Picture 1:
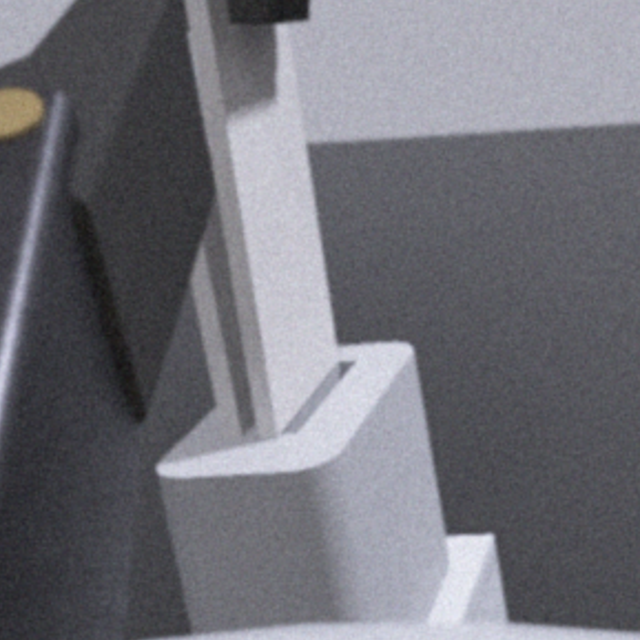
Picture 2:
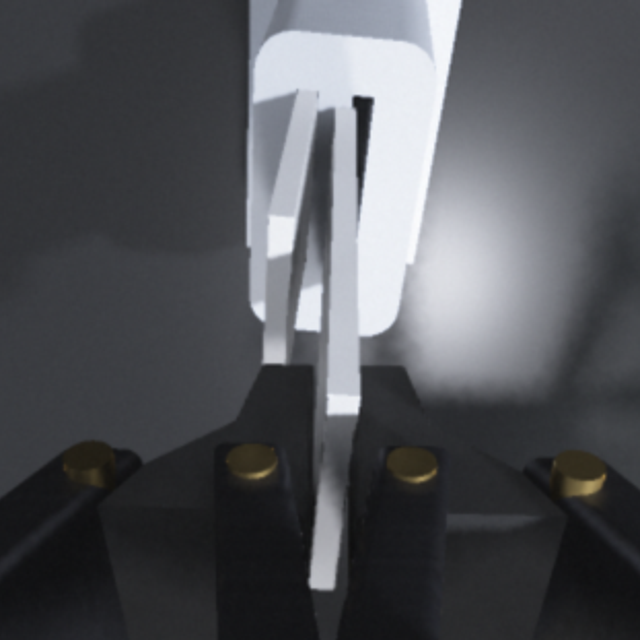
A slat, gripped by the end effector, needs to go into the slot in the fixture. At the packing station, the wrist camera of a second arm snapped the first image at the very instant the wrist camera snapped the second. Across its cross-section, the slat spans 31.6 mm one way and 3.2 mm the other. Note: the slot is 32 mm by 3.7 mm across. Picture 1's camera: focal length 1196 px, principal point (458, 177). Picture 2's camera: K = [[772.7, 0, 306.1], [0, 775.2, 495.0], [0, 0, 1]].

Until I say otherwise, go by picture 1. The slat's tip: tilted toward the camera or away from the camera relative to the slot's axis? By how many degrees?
Away, 2°

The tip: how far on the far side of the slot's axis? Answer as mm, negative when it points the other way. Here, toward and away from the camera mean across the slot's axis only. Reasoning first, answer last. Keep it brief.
Picture 1: tip at (301, 397), slot at (319, 394)
Picture 2: tip at (337, 200), slot at (352, 191)
Let g be the gap along the axis, d the offset away from picture 1's camera, and s the offset to the right in picture 1
s ≈ -3.0 mm
In picture 1 it looks 0.2 mm out along the axis: 0.94 g + 0.33 d = 0.2
In picture 2 it looks 1.6 mm out along the axis: 0.41 g - 0.85 d - 0.33 s = 1.6
Solving: g = 0.4 mm, d = -0.5 mm
Answer: -0.5

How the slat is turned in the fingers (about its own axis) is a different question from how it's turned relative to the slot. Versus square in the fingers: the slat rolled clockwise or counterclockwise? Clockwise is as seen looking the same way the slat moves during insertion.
Clockwise

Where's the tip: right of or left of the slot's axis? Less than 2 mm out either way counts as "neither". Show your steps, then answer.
Tip at (301, 397), slot at (319, 394)
Gap along the axis ≈ 0.4 mm
Pushed straight in, it lands at (302, 399)
Its miss has a component of 18.2 px left
Scale that way ≈ 6.01 px/mm
Offset = 18.2 / 6.01 = 3.0 mm
Answer: Left

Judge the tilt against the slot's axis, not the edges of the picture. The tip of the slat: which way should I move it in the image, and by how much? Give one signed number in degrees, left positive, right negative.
-2°

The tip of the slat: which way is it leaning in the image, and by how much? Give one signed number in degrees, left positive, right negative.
2°
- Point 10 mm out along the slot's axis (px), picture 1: (309, 338)
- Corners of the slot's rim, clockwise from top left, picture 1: (338, 361), (357, 360), (297, 433), (275, 435)
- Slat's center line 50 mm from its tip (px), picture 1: (254, 104)
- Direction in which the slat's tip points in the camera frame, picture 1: [0.12, 0.97, 0.20]
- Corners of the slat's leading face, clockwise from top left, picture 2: (335, 107), (355, 108), (338, 279), (322, 278)
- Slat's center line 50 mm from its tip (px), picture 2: (333, 372)
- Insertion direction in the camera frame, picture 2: [0.07, -0.71, 0.70]
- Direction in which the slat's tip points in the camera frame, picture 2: [0.04, -0.72, 0.69]
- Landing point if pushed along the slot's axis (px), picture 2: (337, 199)
